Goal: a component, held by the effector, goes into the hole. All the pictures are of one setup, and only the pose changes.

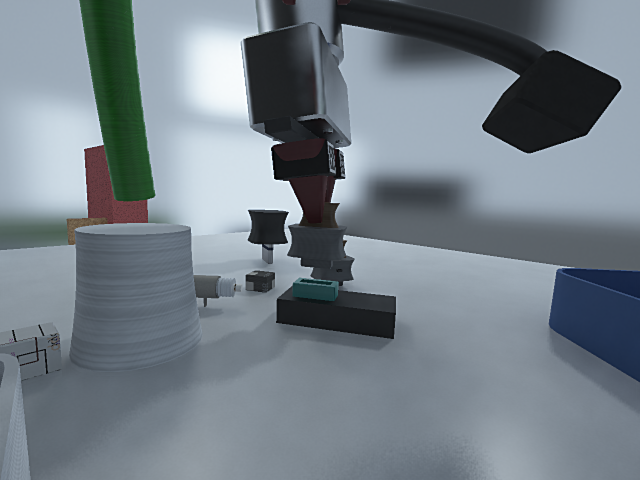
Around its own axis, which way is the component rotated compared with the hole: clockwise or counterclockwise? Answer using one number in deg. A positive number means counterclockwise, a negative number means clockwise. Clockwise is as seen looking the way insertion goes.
0
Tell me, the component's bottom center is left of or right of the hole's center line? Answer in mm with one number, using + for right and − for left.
0.0
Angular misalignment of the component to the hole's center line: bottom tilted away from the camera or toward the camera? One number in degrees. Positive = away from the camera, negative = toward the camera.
0
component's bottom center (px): (316, 266)
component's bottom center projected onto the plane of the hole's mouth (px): (316, 282)

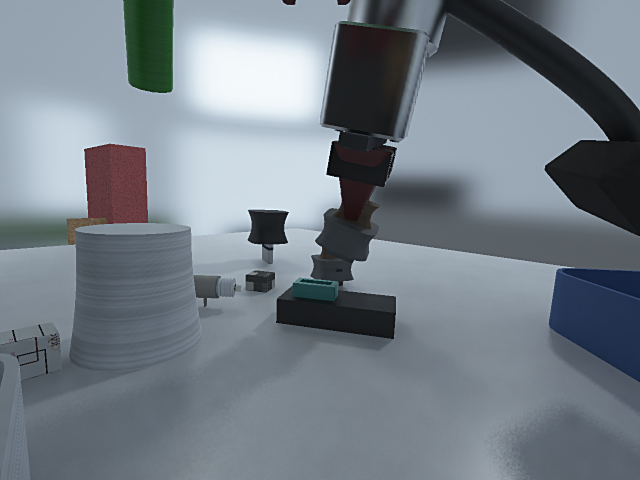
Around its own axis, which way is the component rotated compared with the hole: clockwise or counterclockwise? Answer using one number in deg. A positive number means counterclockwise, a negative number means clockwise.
0
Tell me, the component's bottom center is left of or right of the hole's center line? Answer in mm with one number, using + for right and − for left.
13.6
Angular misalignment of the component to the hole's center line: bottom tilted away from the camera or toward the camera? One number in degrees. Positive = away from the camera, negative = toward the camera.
14
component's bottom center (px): (339, 256)
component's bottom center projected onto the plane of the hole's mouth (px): (337, 279)

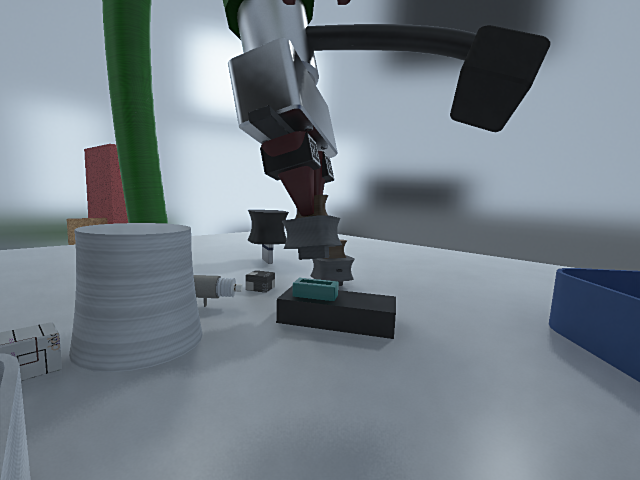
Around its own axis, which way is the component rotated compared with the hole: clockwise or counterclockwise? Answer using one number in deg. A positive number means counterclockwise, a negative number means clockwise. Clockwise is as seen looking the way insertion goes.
-13
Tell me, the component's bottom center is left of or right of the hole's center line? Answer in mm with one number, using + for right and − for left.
-1.9
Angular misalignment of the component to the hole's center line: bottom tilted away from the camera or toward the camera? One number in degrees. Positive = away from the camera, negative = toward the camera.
-12
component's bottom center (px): (313, 258)
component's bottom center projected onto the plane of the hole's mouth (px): (313, 278)

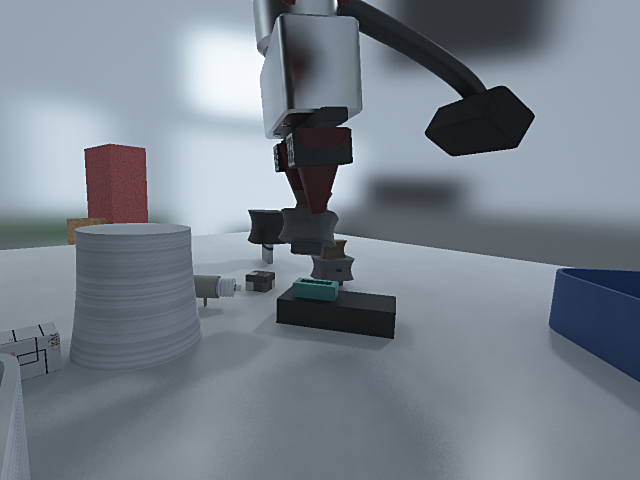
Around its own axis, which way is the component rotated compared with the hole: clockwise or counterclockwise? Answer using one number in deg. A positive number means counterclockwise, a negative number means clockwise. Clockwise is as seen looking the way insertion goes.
0
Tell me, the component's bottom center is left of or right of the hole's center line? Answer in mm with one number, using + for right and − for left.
-6.4
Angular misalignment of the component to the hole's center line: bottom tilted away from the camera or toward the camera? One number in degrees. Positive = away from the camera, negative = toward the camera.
-18
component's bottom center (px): (306, 254)
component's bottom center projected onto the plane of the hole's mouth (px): (305, 282)

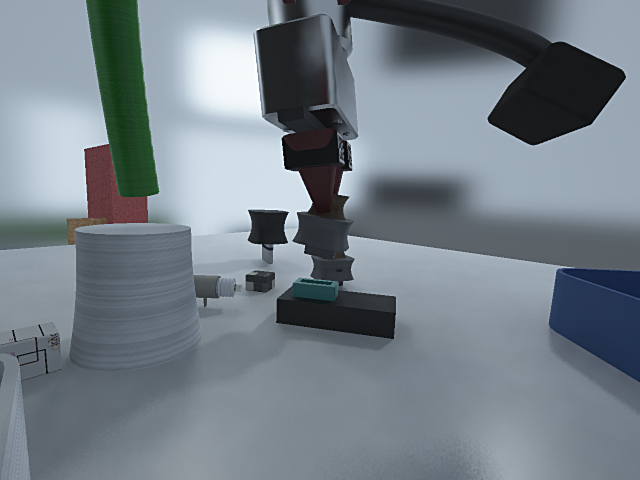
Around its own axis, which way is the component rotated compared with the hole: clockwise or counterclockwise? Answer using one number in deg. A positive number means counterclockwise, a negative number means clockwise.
0
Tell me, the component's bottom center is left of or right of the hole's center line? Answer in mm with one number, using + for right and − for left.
1.4
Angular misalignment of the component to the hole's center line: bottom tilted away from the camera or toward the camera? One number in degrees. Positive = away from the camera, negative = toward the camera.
1
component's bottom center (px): (319, 255)
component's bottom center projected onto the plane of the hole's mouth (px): (318, 280)

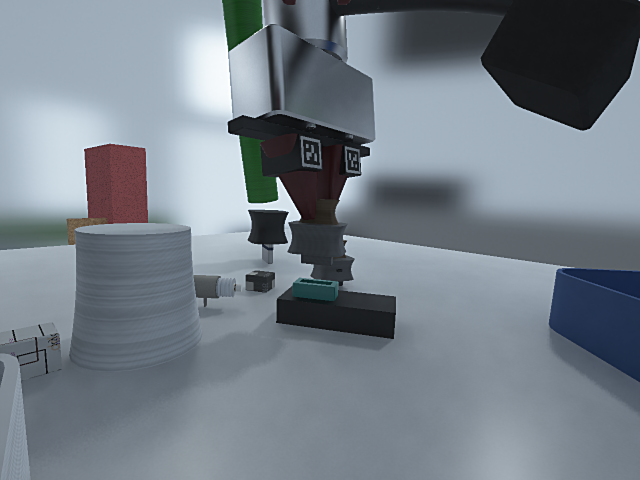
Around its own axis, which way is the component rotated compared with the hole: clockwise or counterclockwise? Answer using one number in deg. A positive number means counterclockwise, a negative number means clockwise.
0
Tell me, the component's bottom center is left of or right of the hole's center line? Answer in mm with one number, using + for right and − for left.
0.0
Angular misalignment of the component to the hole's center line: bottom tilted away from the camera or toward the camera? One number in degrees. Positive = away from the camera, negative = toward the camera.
0
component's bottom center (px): (316, 263)
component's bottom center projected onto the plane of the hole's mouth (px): (316, 282)

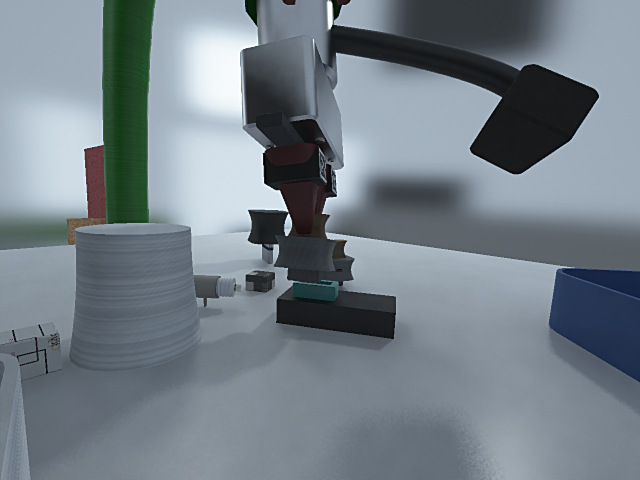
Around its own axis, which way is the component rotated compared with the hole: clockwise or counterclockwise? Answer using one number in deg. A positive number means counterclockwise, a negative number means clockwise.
0
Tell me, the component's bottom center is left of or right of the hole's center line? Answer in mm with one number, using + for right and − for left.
-7.2
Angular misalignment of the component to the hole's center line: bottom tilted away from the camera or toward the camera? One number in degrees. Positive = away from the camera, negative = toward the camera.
-11
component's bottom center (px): (303, 281)
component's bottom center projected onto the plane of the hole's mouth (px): (303, 286)

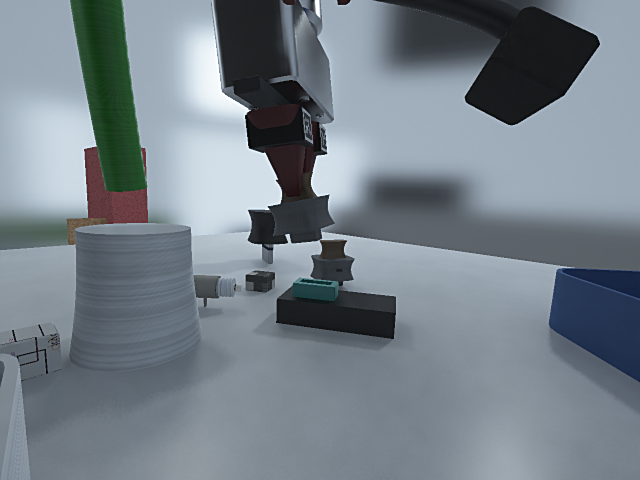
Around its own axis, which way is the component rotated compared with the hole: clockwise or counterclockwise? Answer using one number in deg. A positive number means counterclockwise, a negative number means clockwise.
-17
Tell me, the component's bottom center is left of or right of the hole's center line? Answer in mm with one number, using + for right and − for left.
-6.6
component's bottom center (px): (306, 241)
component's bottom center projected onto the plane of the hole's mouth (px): (305, 282)
